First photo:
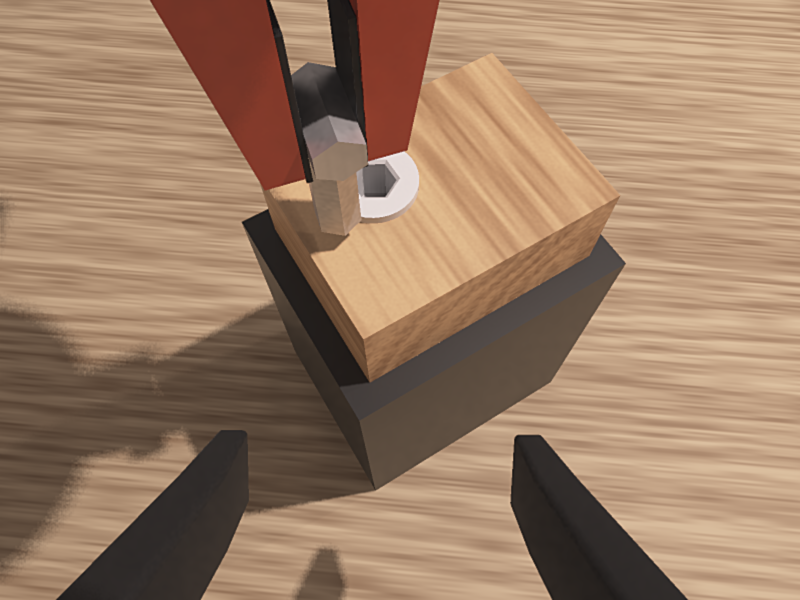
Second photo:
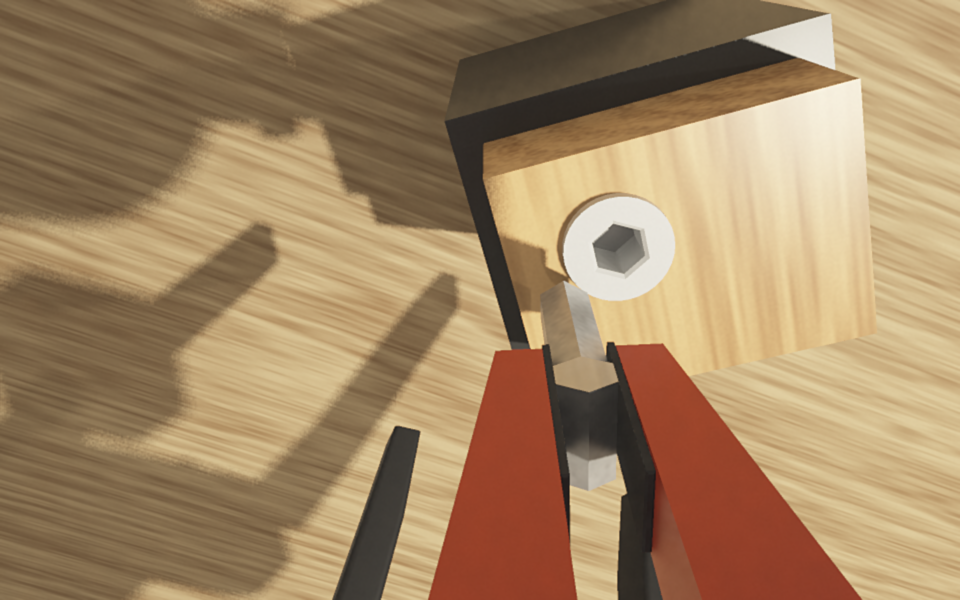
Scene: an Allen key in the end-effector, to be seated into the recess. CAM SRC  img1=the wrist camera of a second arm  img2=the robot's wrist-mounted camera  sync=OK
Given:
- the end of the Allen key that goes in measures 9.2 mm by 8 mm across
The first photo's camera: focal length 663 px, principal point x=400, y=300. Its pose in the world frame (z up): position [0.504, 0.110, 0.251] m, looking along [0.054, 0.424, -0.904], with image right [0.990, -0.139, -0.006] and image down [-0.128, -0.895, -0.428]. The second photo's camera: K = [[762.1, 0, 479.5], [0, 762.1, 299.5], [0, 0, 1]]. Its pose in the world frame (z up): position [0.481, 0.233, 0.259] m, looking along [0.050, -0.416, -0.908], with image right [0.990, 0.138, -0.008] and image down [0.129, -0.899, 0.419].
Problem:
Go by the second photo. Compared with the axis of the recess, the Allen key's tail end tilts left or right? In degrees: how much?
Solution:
0°

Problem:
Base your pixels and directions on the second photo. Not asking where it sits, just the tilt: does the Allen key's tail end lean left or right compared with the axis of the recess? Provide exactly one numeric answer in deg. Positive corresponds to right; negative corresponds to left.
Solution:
0
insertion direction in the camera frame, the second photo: [0.01, -0.42, 0.91]
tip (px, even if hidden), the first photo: x=338, y=217
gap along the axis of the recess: 2.7 mm
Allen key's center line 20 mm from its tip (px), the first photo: x=327, y=153
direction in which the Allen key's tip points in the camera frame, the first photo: [0.01, 0.43, 0.90]
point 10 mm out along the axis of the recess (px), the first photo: x=371, y=147

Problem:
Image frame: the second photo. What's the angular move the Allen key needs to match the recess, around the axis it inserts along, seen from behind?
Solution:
12 degrees counterclockwise
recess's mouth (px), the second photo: x=619, y=250
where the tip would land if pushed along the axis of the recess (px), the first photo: x=339, y=225
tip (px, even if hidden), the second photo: x=563, y=304
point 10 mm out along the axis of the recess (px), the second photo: x=629, y=273
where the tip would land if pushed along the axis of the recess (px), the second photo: x=562, y=297

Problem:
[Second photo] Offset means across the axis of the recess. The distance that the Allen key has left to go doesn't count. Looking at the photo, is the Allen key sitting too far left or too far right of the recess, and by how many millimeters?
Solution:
Too far left, 11.7 mm

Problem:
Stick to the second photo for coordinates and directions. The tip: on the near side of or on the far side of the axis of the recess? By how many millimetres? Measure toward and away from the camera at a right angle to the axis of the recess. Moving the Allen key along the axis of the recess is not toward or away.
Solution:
5.3 mm to the far side
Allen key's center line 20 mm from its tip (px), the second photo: x=575, y=361
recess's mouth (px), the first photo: x=373, y=178

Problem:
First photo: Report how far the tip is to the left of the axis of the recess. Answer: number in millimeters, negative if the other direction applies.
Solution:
7.8

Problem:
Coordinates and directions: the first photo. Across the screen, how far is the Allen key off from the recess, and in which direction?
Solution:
7.8 mm to the left
